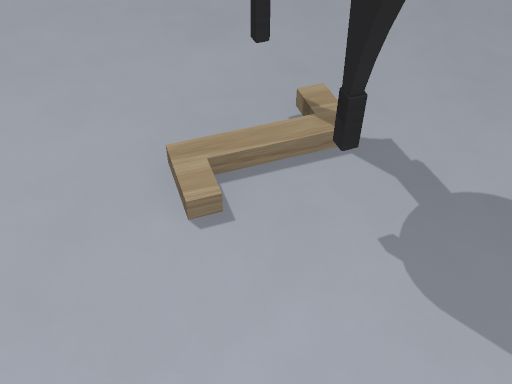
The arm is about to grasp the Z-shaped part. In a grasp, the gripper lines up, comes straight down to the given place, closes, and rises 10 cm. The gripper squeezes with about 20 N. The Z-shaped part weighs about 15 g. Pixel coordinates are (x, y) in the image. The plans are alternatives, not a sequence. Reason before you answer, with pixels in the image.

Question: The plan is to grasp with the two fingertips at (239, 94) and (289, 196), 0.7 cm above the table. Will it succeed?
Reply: Way in: clear.
The fingers overlap it by 0.4 cm from their tips.
Width at the pads: 1.5 cm
Once gripped, the pads press on it head-on.
Weight: about 15 g
Center of mass: (263, 143), 0.1 cm horizontally from the middle of where it's gripped
The pads can hold that.
Answer: Yes

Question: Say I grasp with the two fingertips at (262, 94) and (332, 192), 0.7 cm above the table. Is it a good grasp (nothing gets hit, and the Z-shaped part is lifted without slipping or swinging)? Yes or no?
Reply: Way in: clear.
The fingers overlap it by 0.4 cm from their tips.
Width at the pads: 1.5 cm
Once gripped, the pads press on it head-on.
Weight: about 15 g
Center of mass: (263, 143), 1.5 cm horizontally from the middle of where it's gripped
The pads can hold that.
Answer: Yes
